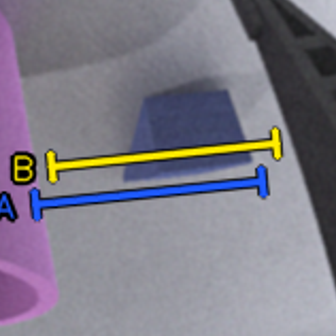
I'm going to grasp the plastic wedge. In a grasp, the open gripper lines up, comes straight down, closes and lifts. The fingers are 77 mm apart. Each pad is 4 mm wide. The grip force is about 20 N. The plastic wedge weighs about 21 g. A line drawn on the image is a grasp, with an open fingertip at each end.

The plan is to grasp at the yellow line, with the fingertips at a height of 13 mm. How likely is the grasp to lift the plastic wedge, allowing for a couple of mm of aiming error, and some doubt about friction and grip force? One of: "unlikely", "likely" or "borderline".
likely
